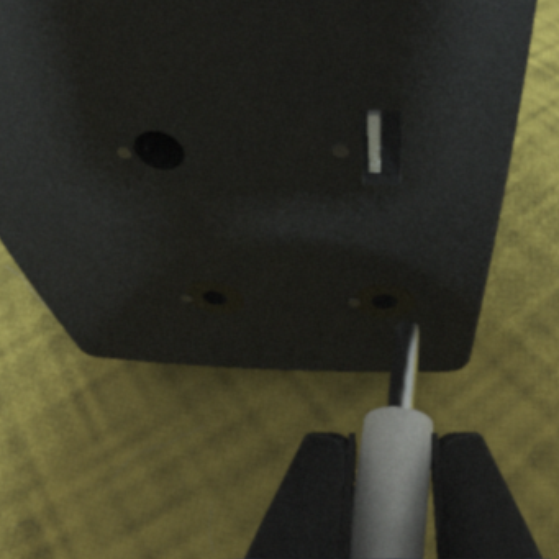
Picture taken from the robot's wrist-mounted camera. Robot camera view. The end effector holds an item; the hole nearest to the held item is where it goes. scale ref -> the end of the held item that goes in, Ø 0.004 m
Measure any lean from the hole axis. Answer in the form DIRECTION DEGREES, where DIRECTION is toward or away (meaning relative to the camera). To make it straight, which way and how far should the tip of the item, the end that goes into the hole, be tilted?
toward 7
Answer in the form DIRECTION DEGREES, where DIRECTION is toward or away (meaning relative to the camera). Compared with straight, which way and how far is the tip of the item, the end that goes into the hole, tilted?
away 7
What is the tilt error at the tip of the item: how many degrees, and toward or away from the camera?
7° away from the camera
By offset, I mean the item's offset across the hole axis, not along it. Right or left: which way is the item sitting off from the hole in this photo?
right
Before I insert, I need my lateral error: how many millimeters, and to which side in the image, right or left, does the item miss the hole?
4 mm, right
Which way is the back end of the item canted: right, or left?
It's canted left.
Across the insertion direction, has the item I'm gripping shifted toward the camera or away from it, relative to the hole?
It has shifted away from the camera.
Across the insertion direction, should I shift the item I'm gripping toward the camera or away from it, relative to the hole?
I should shift it toward the camera.
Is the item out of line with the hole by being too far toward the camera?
No
